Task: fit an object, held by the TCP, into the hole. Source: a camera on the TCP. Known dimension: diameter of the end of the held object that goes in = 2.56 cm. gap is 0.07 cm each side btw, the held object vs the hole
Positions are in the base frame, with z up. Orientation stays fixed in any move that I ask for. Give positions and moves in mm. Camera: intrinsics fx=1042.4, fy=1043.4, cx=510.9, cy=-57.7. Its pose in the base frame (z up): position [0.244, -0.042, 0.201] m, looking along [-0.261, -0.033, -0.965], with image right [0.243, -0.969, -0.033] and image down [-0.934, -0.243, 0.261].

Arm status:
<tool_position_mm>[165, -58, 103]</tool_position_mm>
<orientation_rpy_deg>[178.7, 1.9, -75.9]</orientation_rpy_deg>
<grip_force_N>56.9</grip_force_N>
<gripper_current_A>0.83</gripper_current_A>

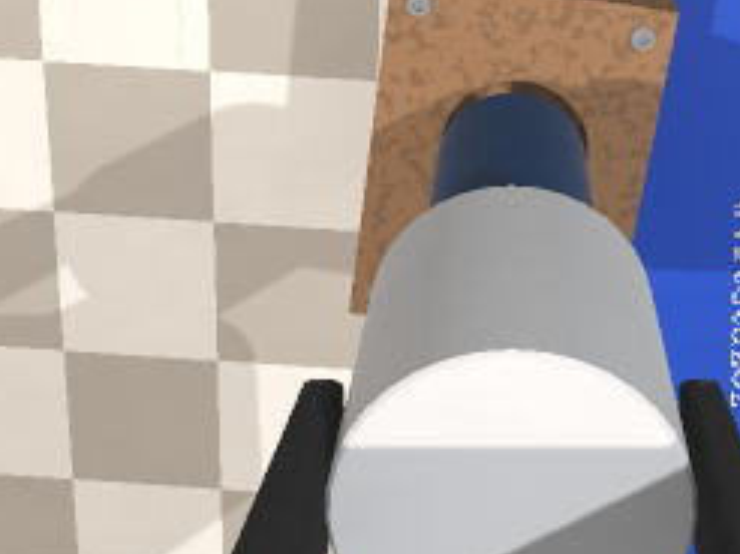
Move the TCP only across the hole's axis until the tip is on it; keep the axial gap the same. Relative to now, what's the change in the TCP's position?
[-2, -1, 0]
